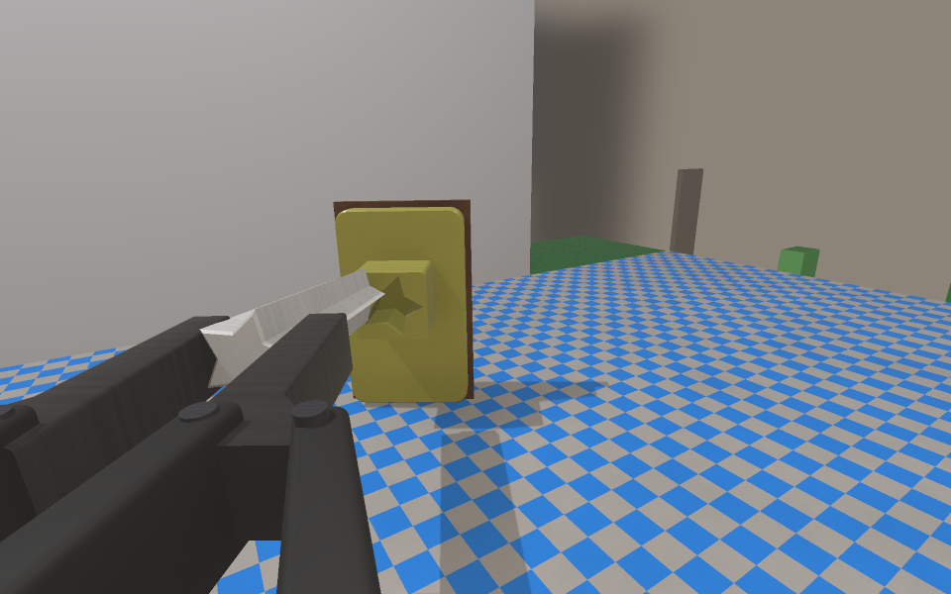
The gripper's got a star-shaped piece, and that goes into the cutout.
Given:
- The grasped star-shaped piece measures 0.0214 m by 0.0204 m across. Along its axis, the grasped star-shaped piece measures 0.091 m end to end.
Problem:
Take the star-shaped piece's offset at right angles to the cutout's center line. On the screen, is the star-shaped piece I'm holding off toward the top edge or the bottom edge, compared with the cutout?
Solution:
top
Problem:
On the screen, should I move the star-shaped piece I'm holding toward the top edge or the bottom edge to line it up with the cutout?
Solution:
bottom
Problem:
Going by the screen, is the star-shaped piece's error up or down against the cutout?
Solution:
The error is up on the screen.
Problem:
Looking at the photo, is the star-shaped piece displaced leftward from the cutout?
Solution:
Yes
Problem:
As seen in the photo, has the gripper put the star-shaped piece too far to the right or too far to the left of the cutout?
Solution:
It has put it too far to the left.
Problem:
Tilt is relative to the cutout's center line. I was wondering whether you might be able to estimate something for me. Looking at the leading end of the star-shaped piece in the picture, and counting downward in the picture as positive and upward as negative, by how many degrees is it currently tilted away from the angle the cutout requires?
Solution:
+8°
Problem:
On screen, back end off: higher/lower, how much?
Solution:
Higher, 8°
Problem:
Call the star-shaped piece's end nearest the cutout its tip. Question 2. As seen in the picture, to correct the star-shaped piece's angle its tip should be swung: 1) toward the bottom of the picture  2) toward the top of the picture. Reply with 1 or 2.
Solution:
2
